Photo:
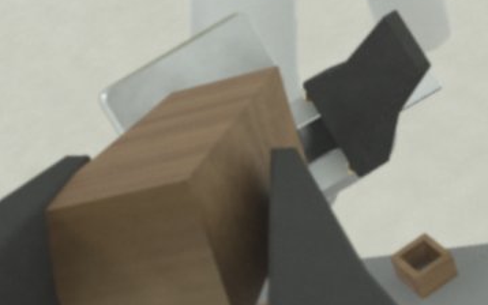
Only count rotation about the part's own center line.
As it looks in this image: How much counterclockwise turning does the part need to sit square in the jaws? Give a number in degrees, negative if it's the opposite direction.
-14
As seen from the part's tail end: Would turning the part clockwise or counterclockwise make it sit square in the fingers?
Clockwise
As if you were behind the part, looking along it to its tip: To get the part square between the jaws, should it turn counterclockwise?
No
